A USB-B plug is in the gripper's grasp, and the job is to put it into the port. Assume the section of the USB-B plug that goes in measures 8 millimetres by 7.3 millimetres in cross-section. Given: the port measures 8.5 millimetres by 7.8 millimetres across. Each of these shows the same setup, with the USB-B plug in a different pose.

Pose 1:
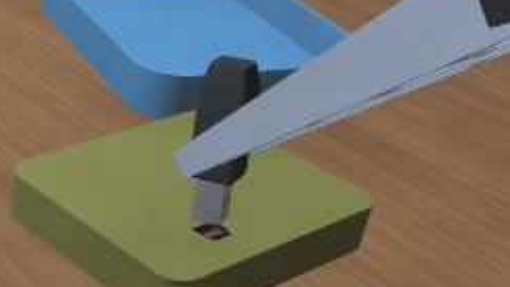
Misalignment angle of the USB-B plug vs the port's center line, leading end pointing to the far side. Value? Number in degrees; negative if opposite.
-5

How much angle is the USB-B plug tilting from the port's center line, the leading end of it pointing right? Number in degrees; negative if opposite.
3
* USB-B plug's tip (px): (210, 218)
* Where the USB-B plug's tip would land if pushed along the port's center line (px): (206, 233)

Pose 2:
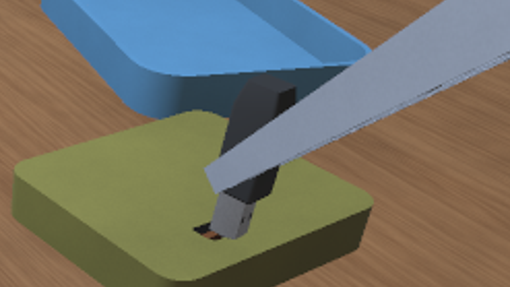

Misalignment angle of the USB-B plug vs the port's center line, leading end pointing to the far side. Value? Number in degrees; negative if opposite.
-2

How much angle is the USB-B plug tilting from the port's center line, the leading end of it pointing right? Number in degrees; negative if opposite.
-3
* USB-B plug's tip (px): (229, 231)
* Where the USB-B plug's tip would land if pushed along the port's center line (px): (227, 236)
